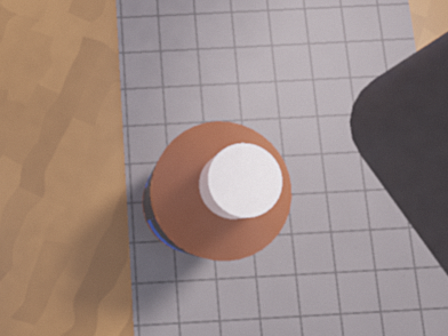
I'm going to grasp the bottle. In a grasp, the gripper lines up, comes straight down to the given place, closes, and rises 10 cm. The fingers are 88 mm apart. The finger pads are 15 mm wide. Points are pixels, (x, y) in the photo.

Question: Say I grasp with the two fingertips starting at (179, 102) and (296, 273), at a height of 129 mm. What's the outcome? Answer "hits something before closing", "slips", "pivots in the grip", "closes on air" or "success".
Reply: success
